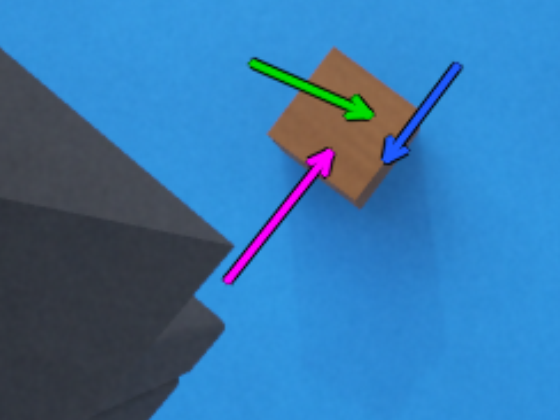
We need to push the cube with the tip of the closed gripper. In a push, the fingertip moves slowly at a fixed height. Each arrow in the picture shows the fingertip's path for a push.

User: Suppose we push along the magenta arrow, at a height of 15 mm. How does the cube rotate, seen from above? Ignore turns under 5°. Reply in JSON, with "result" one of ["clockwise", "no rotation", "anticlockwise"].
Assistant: {"result": "no rotation"}
